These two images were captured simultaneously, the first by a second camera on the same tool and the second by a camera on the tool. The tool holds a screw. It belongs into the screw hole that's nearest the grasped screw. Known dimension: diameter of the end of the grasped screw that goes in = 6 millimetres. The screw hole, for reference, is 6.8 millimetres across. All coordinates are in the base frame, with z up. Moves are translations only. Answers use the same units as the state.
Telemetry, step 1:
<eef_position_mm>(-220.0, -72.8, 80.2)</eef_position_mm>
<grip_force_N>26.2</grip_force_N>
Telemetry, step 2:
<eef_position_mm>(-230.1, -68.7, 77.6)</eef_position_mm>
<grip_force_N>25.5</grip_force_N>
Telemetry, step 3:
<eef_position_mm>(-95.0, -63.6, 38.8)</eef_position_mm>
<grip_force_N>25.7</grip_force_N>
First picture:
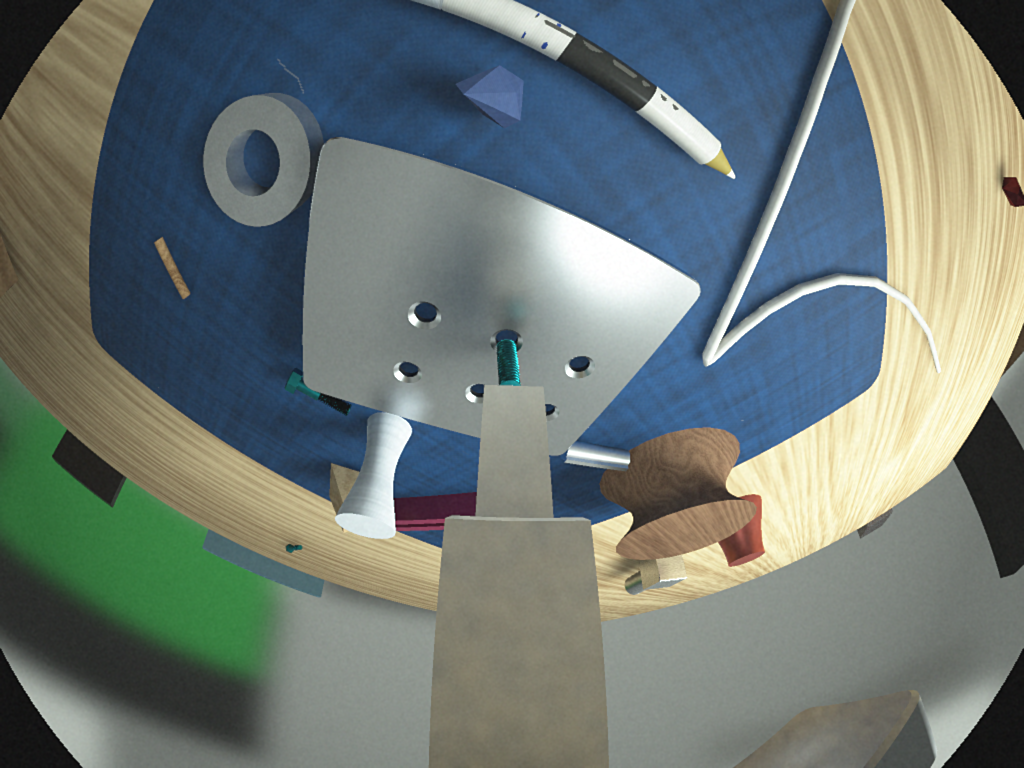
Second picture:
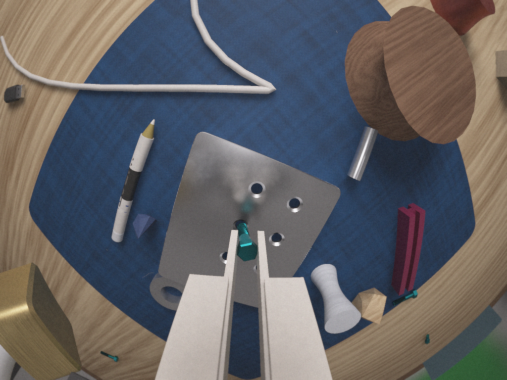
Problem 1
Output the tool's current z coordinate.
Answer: 38.8 mm

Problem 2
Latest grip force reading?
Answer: 25.7 N
